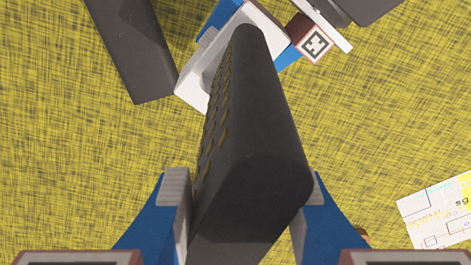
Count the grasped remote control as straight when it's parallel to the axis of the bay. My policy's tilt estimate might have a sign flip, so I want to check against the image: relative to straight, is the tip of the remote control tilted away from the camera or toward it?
The tip is tilted away from the camera.
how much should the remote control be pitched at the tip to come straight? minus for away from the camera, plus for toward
+2.1°
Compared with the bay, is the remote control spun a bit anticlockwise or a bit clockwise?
anticlockwise
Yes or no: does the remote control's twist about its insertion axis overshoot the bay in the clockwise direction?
No
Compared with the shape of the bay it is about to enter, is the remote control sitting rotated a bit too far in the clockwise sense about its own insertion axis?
No
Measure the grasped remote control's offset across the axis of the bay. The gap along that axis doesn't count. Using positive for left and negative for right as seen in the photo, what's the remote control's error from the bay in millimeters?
-3.6 mm
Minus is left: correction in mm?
-3.6 mm
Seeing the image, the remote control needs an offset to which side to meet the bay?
The left
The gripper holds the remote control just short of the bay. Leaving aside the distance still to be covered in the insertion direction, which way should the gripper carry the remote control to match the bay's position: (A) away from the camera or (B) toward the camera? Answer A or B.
A
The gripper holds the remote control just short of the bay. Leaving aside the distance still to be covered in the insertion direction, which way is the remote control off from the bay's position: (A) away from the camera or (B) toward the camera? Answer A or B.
B
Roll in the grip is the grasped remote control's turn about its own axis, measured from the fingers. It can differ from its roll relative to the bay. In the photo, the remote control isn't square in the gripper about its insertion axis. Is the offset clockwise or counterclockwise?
Clockwise
